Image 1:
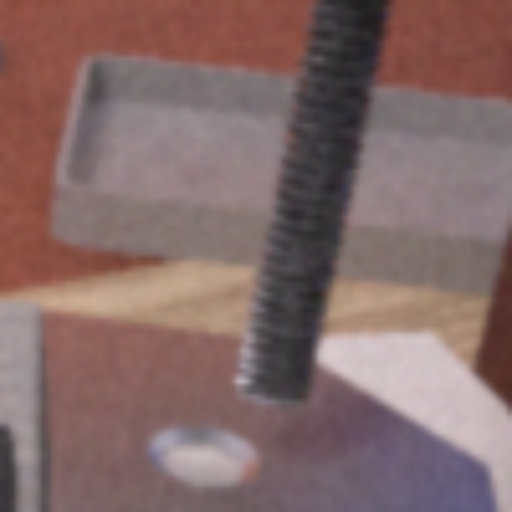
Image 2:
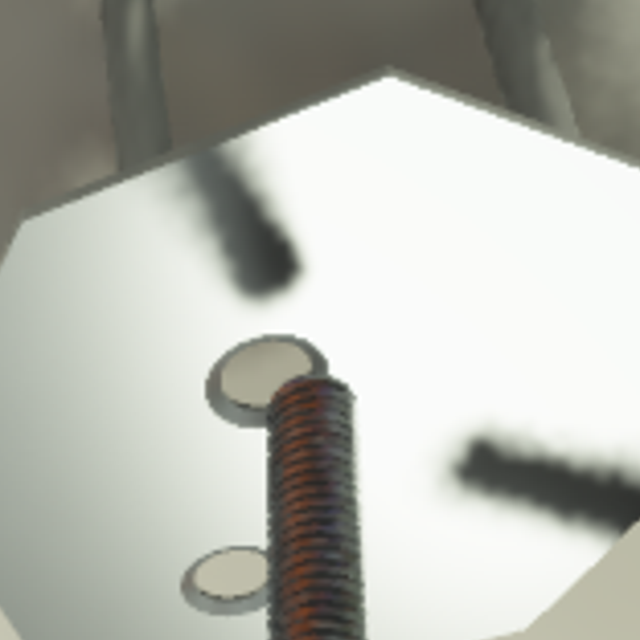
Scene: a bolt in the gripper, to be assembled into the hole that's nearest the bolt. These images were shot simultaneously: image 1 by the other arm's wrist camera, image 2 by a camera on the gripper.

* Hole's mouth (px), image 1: (203, 455)
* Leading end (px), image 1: (270, 393)
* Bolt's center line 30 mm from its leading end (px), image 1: (332, 99)
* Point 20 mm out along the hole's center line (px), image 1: (232, 283)
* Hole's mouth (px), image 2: (267, 382)
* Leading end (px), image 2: (312, 406)
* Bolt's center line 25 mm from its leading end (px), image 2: (318, 610)
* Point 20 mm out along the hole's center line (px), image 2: (292, 543)
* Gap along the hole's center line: 8.6 mm
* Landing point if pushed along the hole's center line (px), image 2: (300, 339)
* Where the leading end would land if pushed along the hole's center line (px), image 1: (256, 465)
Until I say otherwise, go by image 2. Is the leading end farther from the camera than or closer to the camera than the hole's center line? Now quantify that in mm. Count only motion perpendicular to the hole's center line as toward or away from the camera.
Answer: Closer, 4.2 mm
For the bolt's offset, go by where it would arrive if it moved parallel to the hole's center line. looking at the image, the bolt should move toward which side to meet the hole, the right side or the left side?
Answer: the left side
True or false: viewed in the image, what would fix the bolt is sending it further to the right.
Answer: False
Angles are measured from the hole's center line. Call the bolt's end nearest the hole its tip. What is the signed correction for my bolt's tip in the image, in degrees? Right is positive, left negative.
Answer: -5°
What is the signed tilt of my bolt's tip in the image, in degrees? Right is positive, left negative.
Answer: 5°
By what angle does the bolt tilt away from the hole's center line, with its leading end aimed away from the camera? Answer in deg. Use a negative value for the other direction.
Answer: 6
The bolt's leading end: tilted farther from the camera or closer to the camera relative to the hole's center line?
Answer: Farther
